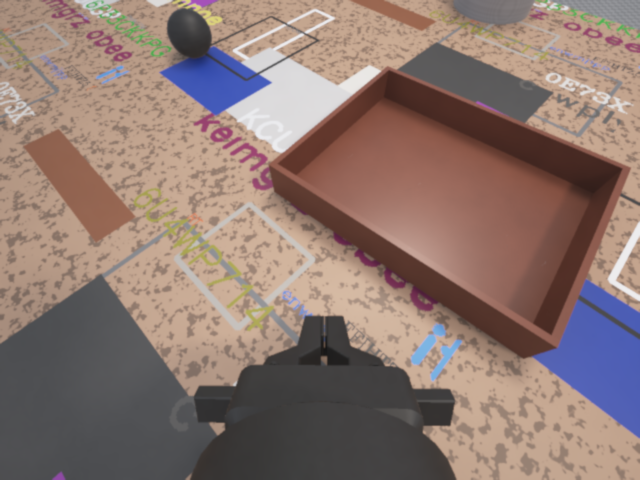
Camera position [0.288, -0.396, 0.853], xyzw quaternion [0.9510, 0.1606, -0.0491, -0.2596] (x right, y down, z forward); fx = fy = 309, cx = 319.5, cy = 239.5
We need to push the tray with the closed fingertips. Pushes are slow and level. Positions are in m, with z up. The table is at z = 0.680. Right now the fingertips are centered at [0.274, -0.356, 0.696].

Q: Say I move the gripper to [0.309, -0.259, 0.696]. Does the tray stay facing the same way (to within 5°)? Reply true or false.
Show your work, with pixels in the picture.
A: The push goes from [324, 325] to [425, 200].
In the picture, it goes mostly up.
The center of mass is at [437, 186]. Projected to the push's height, it's at [441, 178].
The push's line passes through the center of mass.
Pushing up, through the center of mass, slides it with almost no turn.
Answer: true

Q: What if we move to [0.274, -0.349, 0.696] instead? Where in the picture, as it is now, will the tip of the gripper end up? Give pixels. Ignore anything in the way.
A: [327, 313]
